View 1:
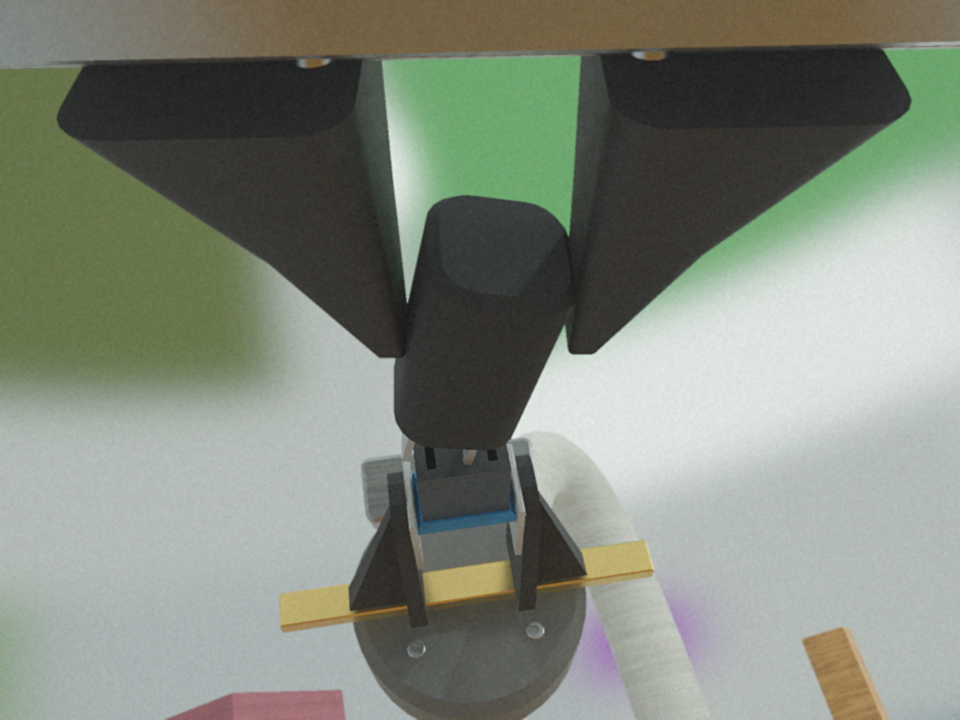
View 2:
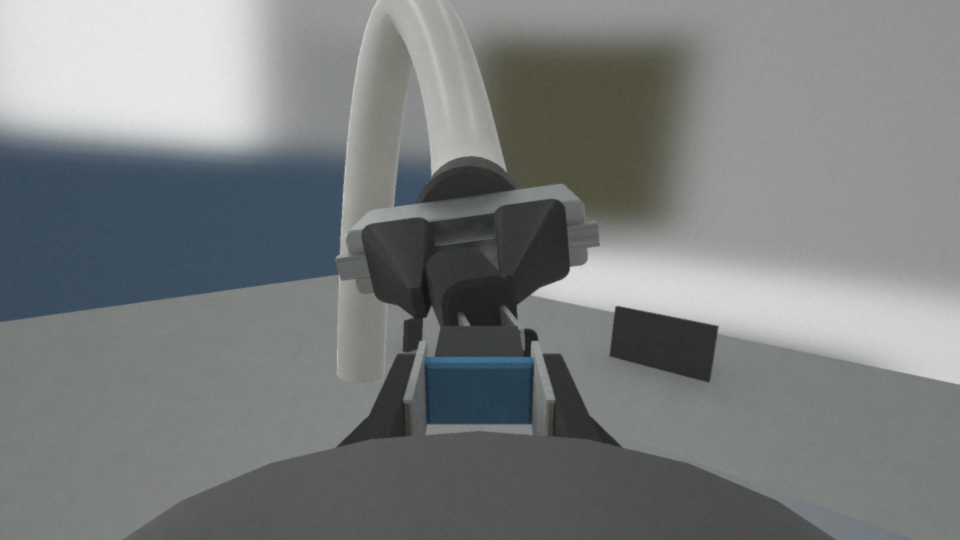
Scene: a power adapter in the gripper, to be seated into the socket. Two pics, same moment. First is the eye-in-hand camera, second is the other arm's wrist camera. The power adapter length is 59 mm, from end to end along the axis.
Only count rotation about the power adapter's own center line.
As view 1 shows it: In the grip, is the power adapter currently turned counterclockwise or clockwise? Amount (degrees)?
3.5° counterclockwise
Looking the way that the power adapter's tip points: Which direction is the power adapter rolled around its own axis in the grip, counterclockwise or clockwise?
counterclockwise
